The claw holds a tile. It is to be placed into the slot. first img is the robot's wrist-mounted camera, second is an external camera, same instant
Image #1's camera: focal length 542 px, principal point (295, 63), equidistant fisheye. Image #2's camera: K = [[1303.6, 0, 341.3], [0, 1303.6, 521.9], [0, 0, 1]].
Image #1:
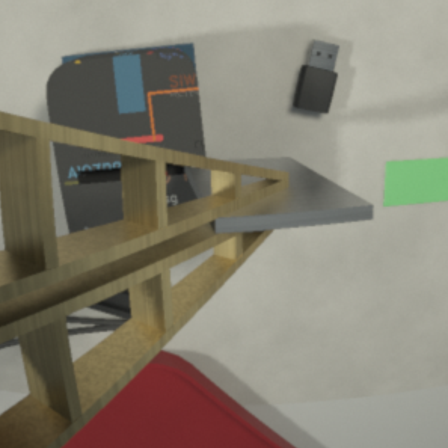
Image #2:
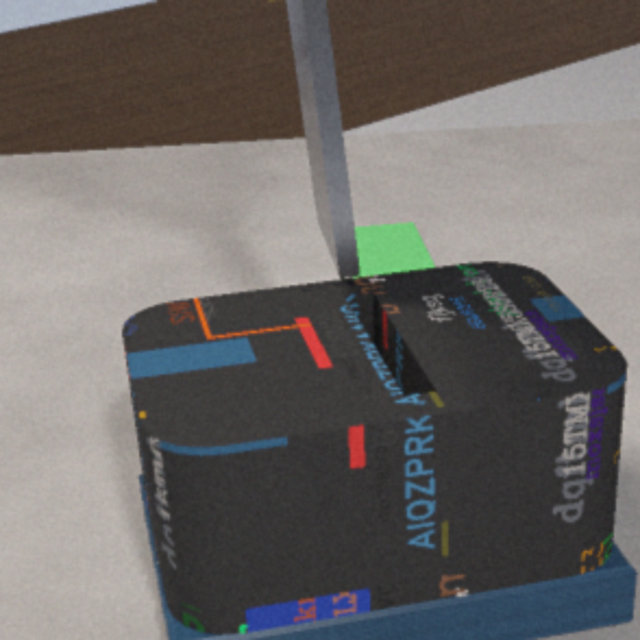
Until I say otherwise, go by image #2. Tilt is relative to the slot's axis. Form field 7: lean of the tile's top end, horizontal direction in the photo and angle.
Left, 5°
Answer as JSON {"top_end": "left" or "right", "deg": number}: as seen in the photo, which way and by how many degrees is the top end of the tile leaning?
{"top_end": "left", "deg": 5}
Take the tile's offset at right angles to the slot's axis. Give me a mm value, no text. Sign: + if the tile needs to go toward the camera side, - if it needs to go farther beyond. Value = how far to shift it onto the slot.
38.1
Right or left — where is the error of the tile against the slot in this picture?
Left
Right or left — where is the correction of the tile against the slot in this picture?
Right
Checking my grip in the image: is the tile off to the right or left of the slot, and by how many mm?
Left, 8.0 mm
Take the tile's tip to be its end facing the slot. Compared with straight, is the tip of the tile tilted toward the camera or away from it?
The tip is tilted 4° toward the camera.
